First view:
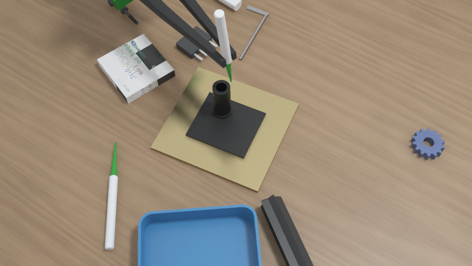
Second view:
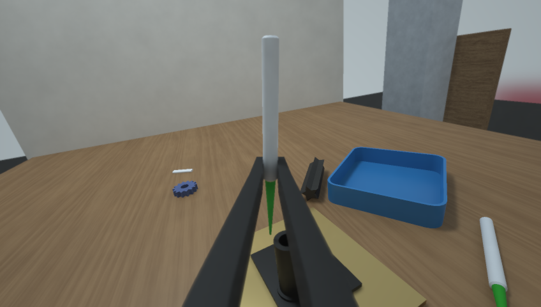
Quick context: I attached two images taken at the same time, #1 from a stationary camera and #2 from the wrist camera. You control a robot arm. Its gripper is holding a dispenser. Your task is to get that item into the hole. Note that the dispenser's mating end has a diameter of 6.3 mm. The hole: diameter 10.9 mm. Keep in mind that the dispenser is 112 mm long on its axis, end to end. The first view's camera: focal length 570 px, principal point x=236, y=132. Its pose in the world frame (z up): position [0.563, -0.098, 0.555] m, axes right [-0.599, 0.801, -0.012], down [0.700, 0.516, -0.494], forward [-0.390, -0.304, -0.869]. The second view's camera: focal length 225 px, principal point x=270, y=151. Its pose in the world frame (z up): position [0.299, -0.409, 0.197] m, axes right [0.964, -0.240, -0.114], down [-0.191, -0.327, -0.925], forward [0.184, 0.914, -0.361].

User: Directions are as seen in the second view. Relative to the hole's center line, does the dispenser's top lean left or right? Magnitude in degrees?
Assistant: Right, 7°
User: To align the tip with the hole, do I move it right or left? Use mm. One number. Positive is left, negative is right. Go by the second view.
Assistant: -10.0
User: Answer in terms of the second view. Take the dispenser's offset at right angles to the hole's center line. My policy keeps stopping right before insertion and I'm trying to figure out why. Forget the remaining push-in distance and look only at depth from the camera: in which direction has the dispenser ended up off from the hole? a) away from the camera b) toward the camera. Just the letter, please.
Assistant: a
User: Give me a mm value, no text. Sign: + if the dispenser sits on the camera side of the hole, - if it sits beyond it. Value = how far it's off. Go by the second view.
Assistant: -3.2
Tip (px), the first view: x=231, y=81
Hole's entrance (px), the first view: x=221, y=87
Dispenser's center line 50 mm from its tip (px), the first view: x=226, y=54
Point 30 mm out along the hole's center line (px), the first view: x=220, y=69
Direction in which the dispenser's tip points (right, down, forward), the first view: [0.08, 0.40, 0.91]
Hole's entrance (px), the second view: x=287, y=239
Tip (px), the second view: x=270, y=234
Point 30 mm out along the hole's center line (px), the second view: x=282, y=198
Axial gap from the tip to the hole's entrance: 3.2 mm
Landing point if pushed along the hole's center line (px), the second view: x=270, y=238
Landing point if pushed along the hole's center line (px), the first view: x=231, y=83
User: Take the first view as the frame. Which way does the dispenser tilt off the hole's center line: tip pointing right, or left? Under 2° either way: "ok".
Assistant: Right
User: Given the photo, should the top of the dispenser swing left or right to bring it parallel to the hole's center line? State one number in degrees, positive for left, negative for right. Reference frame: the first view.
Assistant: -4
